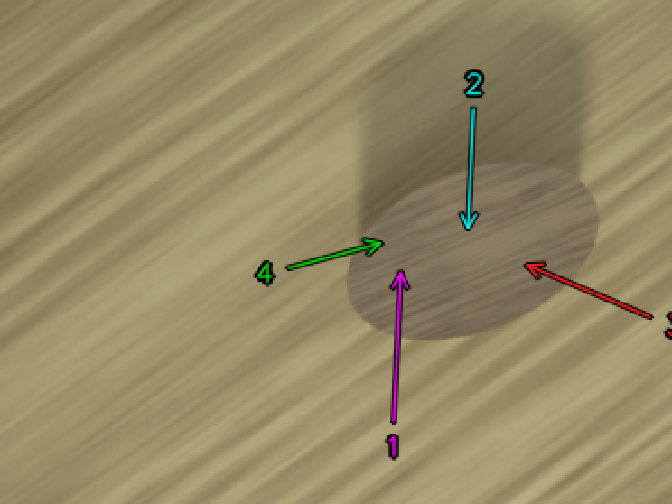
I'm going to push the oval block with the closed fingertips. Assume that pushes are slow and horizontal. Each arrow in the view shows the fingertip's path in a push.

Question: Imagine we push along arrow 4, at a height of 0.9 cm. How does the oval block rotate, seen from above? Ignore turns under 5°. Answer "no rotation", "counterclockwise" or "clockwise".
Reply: no rotation
